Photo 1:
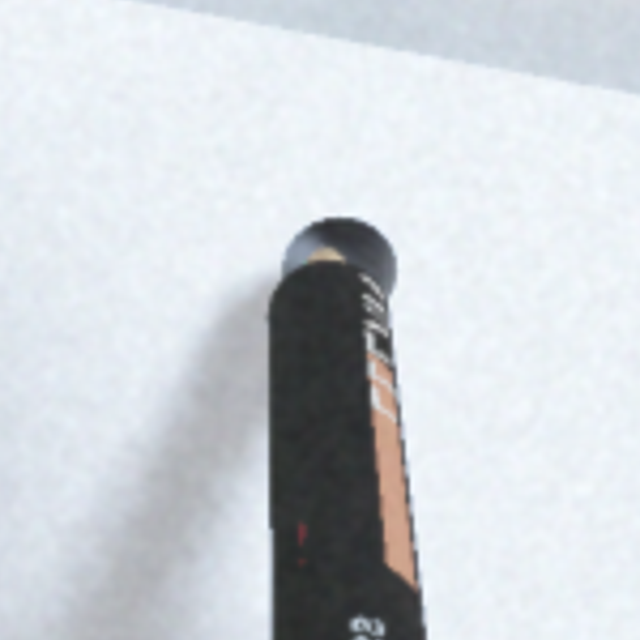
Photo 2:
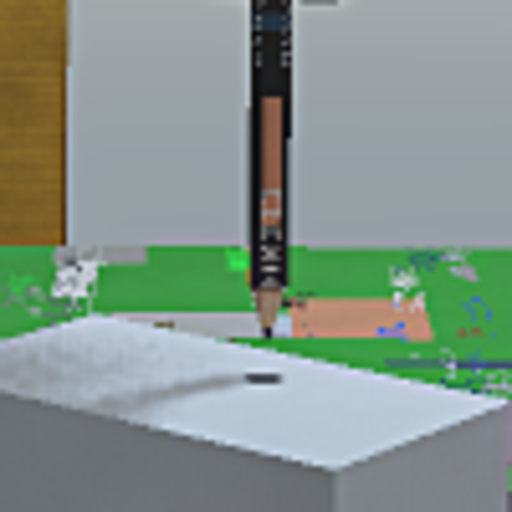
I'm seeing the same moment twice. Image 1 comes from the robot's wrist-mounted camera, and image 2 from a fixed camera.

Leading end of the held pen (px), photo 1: (324, 248)
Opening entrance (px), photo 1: (339, 270)
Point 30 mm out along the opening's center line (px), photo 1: (353, 470)
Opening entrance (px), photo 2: (262, 378)
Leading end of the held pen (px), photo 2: (267, 340)
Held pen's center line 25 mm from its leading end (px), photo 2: (268, 213)
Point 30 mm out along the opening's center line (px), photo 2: (264, 225)
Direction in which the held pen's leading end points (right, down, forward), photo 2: [-0.01, 1.00, 0.08]
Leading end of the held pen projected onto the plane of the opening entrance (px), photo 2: (266, 372)
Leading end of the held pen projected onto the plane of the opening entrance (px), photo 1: (322, 213)

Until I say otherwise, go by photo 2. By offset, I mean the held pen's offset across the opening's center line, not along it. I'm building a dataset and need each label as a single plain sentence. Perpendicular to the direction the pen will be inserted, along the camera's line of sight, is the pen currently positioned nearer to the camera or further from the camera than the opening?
It is positioned further from the camera.

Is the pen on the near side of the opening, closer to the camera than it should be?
No

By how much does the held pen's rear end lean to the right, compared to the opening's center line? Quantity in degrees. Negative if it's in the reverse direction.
0
